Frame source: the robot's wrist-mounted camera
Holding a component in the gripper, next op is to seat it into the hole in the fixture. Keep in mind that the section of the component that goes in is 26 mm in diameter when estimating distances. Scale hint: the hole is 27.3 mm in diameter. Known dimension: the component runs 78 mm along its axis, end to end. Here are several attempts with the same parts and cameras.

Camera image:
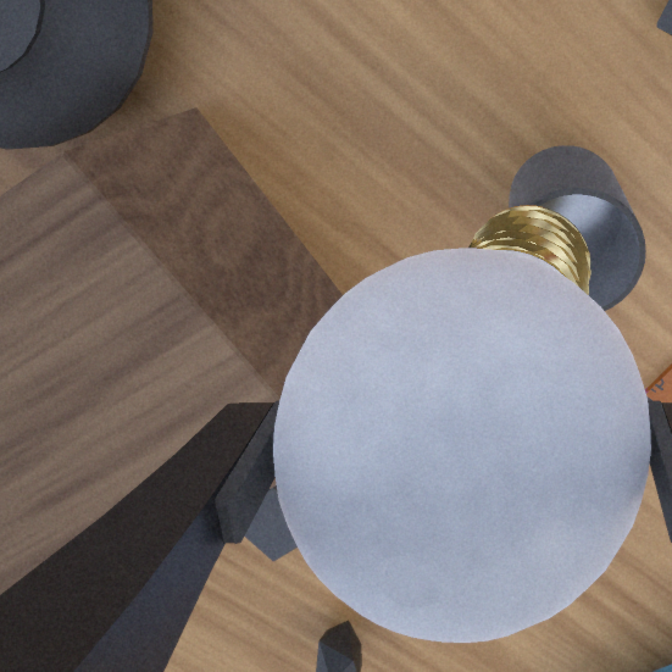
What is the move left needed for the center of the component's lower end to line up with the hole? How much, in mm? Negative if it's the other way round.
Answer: -9.4
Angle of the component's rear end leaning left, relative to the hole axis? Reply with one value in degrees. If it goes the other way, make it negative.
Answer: +9

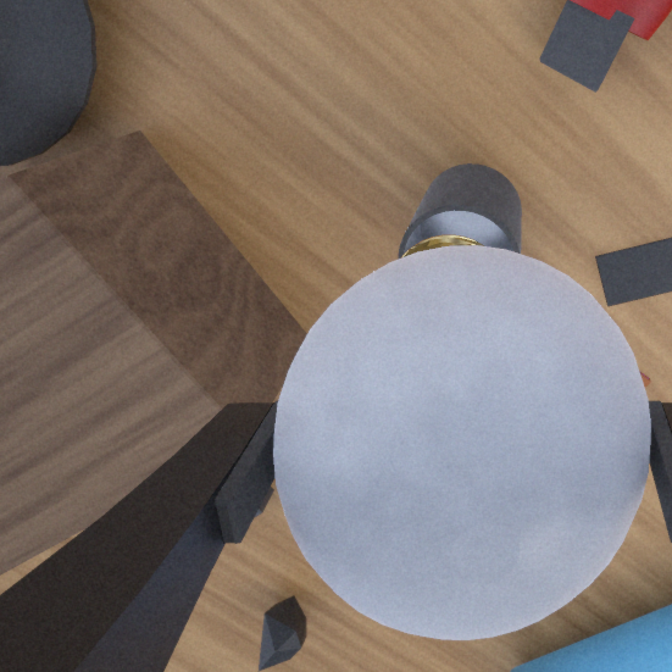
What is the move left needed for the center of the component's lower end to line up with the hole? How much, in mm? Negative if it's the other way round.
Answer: -0.9
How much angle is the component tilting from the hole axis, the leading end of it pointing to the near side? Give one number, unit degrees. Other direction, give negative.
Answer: -9
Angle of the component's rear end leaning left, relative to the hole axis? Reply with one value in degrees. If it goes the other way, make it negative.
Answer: -7
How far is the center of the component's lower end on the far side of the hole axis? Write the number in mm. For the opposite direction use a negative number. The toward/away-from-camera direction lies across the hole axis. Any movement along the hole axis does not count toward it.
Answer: -2.3

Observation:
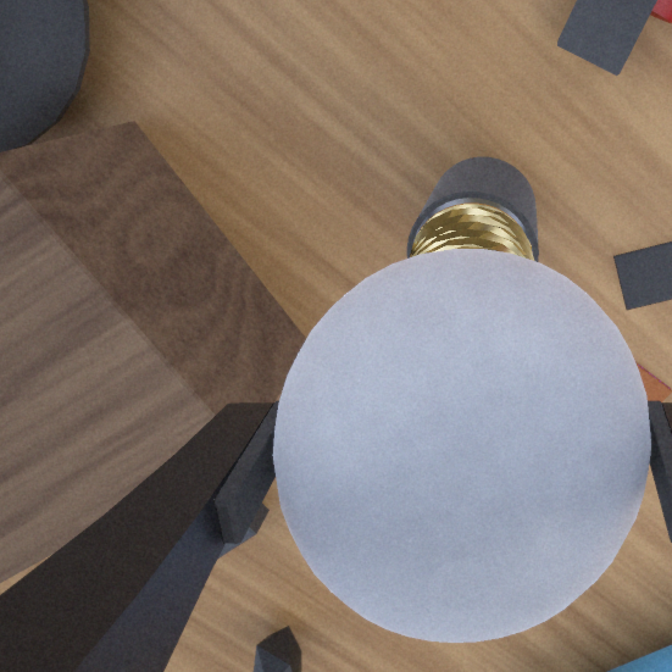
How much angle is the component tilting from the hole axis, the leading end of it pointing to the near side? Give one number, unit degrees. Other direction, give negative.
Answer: +2
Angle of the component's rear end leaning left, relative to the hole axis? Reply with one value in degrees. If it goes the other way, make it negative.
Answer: -5
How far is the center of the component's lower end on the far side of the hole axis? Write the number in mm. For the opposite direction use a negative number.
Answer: -3.3
